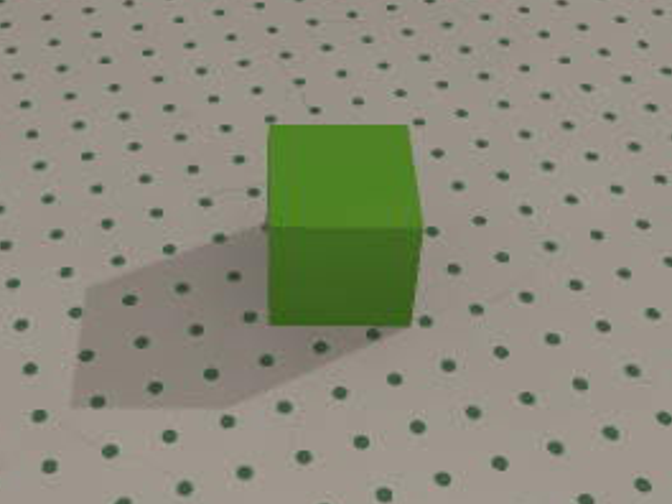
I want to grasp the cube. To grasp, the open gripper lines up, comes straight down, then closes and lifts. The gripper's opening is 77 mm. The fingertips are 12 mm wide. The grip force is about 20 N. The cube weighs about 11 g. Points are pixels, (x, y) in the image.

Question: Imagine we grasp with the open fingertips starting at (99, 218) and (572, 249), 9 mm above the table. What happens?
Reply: It's held firmly, and lifts cleanly.
